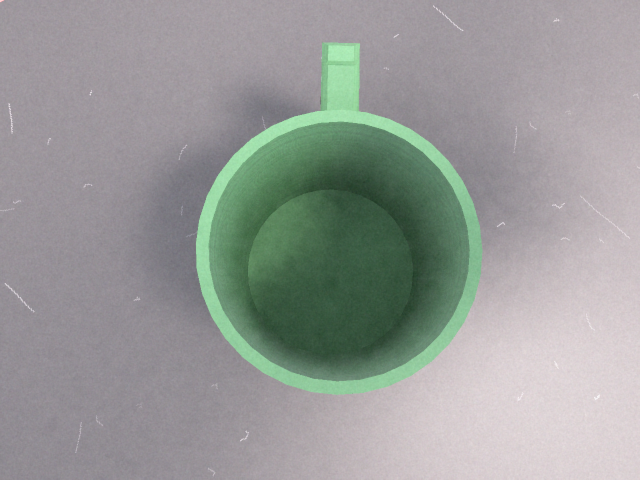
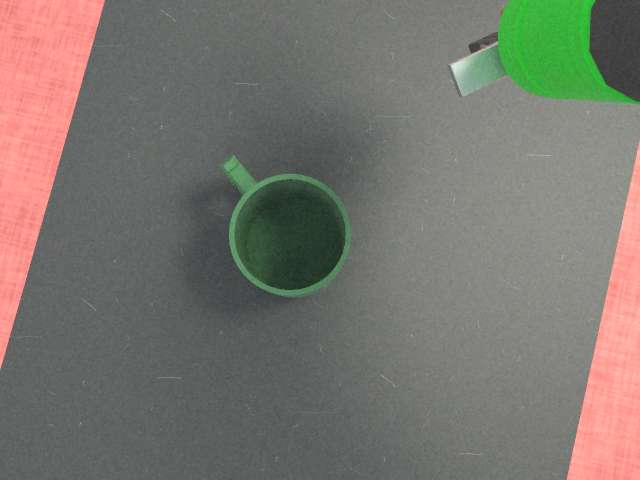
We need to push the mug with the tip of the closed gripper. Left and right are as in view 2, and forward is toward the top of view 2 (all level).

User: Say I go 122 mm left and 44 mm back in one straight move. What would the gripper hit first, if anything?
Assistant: Nothing
